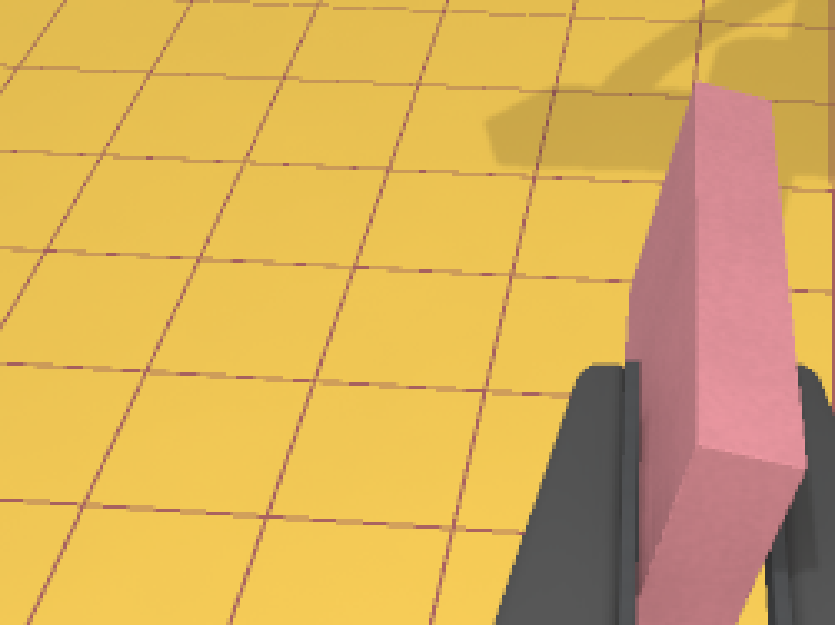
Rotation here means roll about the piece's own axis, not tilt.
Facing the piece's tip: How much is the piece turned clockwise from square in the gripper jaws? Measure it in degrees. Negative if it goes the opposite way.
-15
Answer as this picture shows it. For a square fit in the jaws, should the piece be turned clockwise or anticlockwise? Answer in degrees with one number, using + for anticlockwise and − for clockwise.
15
